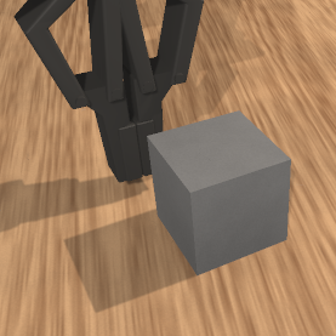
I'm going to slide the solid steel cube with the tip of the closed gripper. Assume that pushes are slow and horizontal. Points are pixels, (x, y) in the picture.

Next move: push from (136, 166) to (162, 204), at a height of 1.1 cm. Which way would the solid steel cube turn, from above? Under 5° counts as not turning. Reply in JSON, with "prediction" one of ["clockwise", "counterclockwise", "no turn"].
{"prediction": "counterclockwise"}
